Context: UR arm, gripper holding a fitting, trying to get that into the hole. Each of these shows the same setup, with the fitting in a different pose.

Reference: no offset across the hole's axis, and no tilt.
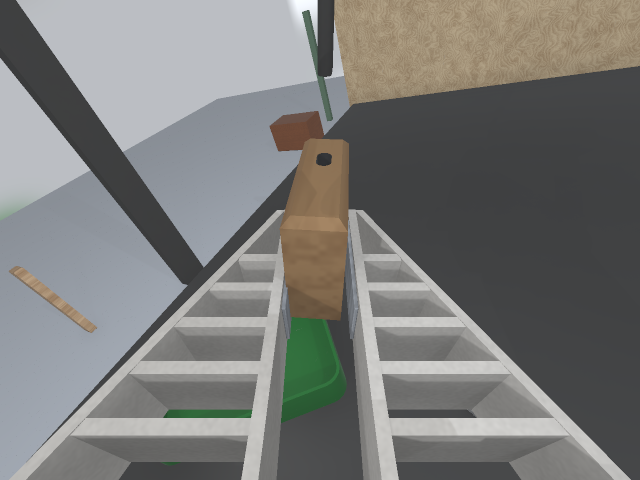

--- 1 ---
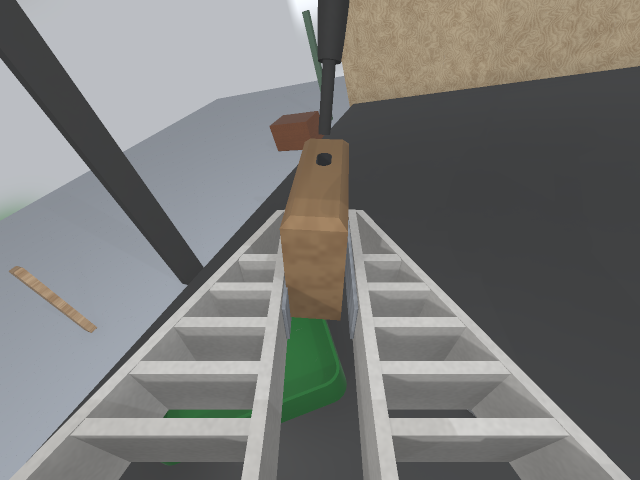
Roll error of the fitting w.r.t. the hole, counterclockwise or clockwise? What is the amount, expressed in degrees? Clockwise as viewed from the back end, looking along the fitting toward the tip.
0°

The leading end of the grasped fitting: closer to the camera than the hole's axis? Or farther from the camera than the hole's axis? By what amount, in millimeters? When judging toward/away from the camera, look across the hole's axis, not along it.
Farther, 4.1 mm

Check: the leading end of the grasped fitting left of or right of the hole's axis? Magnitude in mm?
0.0 mm

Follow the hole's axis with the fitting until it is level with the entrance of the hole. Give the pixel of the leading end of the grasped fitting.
[324, 150]

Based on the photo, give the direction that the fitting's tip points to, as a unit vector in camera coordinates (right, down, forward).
[-0.07, 0.92, 0.39]

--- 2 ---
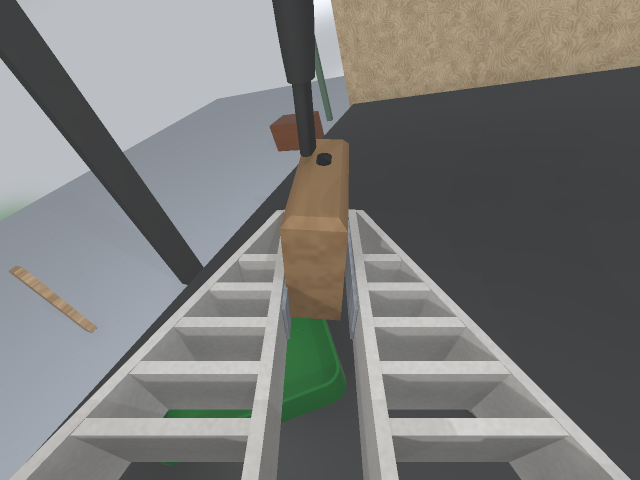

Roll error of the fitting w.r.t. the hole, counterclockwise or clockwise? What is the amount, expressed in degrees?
Clockwise, 11°

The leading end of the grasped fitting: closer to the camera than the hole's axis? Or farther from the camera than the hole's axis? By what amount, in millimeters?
Closer, 0.5 mm

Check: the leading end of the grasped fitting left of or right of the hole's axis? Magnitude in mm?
Left, 3.1 mm

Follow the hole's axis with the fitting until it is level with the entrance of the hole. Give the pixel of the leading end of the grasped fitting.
[308, 160]

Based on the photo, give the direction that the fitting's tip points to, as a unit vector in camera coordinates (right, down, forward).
[0.07, 0.76, 0.65]

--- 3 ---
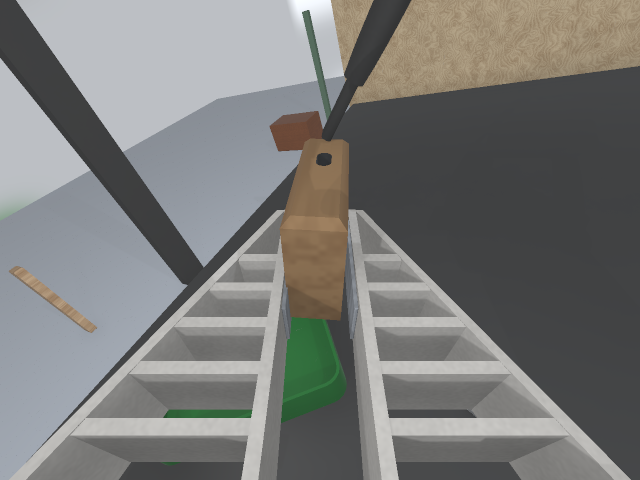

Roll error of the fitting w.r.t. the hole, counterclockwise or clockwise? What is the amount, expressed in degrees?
Counterclockwise, 1°

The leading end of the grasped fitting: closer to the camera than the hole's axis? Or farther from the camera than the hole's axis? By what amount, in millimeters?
Farther, 10.4 mm

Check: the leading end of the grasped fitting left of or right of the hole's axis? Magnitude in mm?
Right, 0.4 mm

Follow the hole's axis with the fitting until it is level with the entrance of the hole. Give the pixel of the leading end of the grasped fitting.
[326, 138]

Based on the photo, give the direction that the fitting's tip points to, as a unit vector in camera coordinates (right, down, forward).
[-0.41, 0.66, 0.63]

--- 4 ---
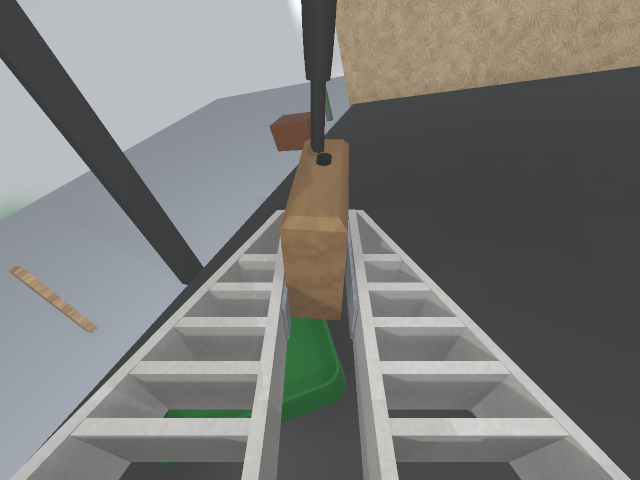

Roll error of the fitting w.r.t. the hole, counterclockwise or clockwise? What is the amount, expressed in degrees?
Counterclockwise, 14°

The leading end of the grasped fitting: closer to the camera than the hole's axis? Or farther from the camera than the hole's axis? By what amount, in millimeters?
Farther, 3.1 mm

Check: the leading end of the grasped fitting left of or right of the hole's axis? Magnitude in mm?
Left, 1.4 mm

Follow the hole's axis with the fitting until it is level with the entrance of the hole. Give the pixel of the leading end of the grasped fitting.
[317, 152]

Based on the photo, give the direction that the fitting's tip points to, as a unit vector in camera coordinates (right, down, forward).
[-0.02, 0.82, 0.58]

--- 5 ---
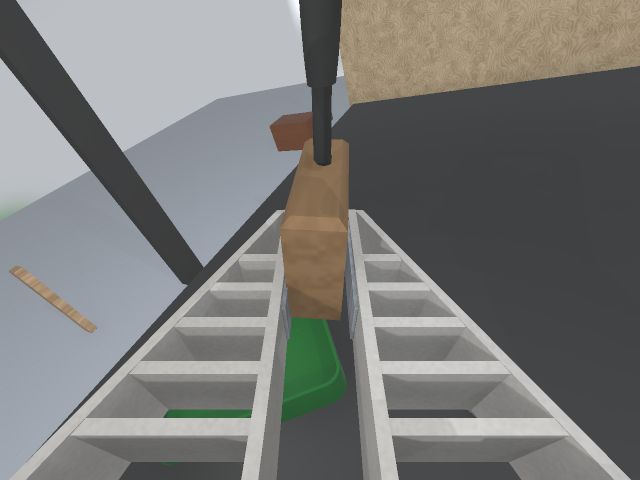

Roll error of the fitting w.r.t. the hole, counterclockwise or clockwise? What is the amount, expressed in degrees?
Clockwise, 16°

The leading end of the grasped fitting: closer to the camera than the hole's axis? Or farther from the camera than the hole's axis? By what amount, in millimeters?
Closer, 2.9 mm

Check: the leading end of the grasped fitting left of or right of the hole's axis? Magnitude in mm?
Left, 0.3 mm

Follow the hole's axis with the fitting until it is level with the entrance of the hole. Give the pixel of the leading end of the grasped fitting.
[322, 165]

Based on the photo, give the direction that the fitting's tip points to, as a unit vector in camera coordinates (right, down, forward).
[0.01, 0.78, 0.63]

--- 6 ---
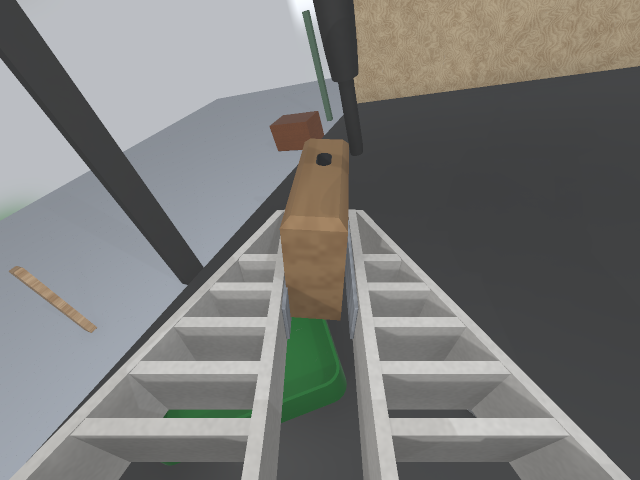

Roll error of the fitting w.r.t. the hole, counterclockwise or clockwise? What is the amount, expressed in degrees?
Clockwise, 2°

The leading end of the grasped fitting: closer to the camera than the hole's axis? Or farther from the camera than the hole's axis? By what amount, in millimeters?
Closer, 2.0 mm

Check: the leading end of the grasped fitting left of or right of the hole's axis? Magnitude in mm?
Right, 6.3 mm

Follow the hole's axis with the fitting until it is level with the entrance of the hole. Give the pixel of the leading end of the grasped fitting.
[355, 164]

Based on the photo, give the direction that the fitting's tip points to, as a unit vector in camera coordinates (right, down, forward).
[0.23, 0.74, 0.63]
